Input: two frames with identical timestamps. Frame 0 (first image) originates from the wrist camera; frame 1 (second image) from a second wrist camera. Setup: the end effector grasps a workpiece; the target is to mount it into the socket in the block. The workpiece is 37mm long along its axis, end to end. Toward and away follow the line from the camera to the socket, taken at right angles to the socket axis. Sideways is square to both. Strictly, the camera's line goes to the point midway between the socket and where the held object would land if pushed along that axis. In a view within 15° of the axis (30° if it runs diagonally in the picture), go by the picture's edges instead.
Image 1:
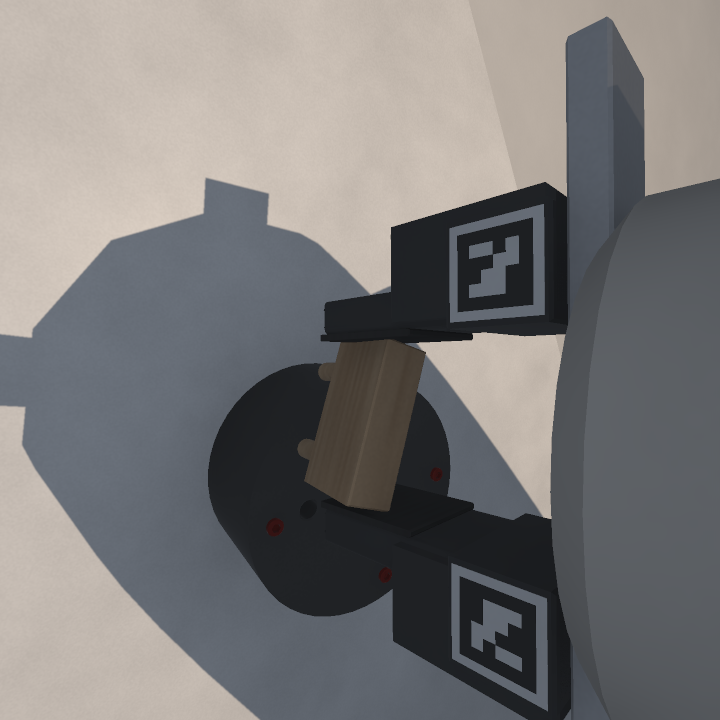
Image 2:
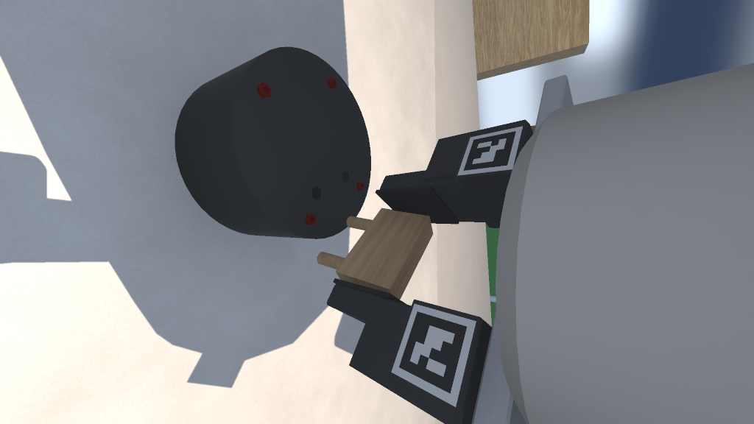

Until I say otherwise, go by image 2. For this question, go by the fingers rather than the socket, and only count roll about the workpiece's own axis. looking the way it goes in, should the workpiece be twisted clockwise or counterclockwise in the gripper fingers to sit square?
counterclockwise
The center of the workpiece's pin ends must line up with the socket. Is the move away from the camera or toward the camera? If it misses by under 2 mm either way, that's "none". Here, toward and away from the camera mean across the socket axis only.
Away
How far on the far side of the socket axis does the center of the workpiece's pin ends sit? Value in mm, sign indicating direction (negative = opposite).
-5
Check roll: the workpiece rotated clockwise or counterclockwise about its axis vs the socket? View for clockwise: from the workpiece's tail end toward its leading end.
Counterclockwise
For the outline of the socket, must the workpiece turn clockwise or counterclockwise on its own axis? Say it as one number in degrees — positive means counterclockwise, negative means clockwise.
-16
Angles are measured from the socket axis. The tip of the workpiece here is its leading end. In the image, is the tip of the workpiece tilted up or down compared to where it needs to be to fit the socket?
up
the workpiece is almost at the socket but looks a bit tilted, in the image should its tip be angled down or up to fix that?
its tip should be angled down.
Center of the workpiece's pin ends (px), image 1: [315, 409]
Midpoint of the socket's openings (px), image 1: [327, 477]
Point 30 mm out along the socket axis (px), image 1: [388, 517]
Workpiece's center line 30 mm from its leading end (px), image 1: [371, 421]
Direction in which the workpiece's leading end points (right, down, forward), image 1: [-0.50, 0.01, 0.87]
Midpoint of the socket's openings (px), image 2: [333, 184]
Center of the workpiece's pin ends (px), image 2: [335, 238]
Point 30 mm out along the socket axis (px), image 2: [390, 179]
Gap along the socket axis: 6 mm
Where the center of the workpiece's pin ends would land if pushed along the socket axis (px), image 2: [325, 237]
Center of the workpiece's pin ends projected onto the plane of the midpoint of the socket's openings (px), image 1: [306, 405]
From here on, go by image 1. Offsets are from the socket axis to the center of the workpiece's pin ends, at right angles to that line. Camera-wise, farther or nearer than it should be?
Nearer
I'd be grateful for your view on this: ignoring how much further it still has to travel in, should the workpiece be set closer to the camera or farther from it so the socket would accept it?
farther
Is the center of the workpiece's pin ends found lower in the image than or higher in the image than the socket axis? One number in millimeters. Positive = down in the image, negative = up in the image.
-15
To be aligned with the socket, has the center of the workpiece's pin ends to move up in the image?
No
